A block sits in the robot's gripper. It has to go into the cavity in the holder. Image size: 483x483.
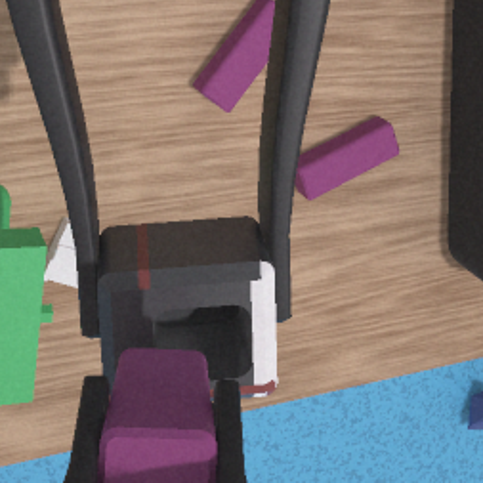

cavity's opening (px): (203, 344)
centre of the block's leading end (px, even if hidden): (161, 383)
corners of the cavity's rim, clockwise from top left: (151, 311), (251, 303), (253, 376), (155, 385)
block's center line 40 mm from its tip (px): (157, 471)
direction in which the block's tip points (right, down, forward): [-0.05, 0.12, 0.99]
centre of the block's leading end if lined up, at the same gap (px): (204, 352)
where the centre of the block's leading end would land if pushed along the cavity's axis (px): (161, 375)
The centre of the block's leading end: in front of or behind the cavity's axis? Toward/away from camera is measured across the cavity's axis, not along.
behind
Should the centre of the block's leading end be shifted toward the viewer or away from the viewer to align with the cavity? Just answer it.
toward
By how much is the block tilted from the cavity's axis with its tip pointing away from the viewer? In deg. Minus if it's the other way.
17
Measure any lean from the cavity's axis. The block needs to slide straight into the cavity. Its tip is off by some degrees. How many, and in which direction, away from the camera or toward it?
17 degrees, away from the camera.
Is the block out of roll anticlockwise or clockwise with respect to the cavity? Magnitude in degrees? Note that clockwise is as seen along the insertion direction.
clockwise, 6°
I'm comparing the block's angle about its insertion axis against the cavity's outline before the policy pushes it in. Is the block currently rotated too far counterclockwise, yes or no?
No.
